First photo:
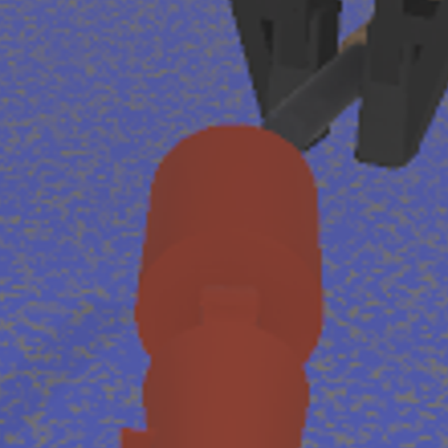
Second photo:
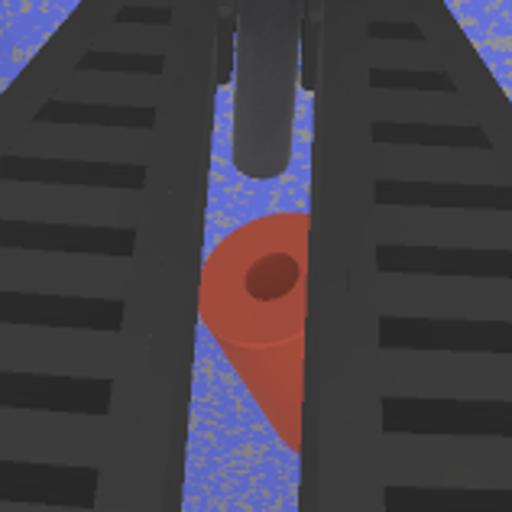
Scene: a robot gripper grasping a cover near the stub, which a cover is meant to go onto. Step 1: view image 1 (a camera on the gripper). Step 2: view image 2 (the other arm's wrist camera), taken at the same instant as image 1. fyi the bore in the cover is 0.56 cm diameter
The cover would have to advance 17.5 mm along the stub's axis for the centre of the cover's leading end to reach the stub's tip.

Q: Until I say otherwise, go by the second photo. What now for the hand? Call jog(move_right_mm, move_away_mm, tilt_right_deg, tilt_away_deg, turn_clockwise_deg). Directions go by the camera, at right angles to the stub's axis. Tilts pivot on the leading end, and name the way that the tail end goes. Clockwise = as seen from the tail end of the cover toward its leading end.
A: jog(-1.7, -0.2, -21, -1, 0)
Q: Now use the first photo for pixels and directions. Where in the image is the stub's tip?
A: [281, 135]
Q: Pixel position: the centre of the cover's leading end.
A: [234, 199]
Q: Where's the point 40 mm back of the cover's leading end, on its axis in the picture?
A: [225, 411]
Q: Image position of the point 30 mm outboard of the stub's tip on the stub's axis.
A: [164, 243]
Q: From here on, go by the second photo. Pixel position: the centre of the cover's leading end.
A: [271, 276]
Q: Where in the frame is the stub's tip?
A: [260, 160]
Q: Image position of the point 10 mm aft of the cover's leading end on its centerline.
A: [302, 330]
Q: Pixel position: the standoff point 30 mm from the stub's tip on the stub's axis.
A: [249, 347]
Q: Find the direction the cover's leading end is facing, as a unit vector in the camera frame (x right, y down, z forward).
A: [-0.31, -0.68, -0.66]
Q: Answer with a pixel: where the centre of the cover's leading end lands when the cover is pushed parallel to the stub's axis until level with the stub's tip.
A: [280, 160]
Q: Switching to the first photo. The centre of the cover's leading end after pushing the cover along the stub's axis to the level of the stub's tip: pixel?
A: [297, 140]
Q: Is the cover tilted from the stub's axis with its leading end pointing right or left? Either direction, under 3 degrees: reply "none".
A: left
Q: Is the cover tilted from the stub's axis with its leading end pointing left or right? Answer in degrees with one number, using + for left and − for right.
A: 21
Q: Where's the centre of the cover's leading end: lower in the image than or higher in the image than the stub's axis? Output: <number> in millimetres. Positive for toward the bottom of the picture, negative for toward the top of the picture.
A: 0.3
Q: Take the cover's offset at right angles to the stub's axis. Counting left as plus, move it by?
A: 1.7 mm
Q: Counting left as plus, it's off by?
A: -1.7 mm
